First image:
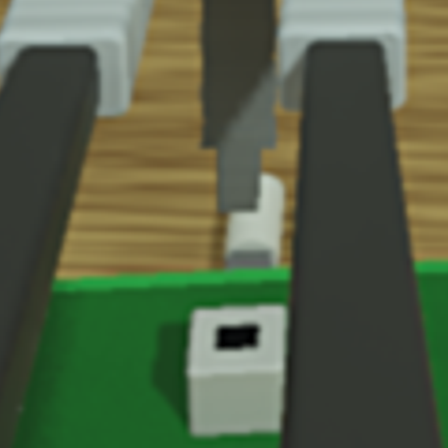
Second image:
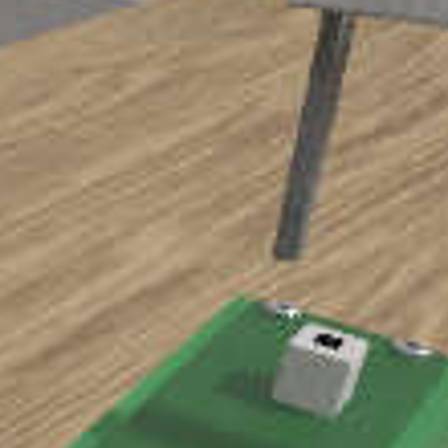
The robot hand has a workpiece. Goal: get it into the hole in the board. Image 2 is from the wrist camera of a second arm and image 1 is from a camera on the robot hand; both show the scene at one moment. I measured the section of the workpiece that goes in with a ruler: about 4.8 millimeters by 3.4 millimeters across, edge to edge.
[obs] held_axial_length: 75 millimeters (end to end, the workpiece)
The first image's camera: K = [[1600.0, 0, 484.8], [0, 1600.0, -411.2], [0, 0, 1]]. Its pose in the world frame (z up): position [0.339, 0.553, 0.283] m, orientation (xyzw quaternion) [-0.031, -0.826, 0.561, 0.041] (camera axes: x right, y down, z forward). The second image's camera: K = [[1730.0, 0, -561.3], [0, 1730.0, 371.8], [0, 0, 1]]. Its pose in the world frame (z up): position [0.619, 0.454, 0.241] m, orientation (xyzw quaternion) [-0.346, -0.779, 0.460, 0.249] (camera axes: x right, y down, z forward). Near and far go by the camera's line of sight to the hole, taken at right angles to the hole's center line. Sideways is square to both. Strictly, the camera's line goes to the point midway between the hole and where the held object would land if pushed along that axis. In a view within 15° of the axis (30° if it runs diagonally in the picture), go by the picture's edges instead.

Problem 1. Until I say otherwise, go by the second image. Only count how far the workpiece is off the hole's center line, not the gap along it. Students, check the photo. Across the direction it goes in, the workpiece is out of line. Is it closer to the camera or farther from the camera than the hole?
Farther
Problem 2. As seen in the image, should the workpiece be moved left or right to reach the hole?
Right
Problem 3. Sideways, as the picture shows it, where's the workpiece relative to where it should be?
Too far left
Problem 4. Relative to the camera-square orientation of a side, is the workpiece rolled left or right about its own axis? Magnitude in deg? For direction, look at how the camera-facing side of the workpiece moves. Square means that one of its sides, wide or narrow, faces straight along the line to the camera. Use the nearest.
Unclear from this view: probably between 28° left and 26° right. I'd look again from closer, or from another side.
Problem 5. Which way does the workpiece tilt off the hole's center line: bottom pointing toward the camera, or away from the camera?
toward
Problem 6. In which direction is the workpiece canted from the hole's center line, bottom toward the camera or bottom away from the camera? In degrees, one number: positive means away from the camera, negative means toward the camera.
-2
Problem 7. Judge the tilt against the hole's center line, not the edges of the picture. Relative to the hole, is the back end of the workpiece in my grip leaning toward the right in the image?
No
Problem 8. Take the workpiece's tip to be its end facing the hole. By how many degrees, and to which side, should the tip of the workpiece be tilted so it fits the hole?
5° to the left
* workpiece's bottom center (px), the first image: (239, 204)
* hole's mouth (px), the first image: (237, 337)
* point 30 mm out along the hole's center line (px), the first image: (230, 123)
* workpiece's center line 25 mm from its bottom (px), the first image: (238, 14)
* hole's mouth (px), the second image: (329, 341)
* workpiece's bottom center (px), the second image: (287, 257)
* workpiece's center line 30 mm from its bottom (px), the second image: (330, 59)
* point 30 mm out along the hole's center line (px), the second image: (392, 152)
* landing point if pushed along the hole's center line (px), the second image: (266, 321)
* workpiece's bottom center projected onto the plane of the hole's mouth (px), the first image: (241, 275)
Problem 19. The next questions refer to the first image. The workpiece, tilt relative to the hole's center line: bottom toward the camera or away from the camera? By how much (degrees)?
toward, 5°
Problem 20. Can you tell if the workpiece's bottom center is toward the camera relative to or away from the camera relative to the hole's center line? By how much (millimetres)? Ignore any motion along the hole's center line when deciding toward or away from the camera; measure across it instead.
away, 9.1 mm
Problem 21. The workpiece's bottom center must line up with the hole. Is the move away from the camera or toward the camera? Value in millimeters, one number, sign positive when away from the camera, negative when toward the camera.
-9.1
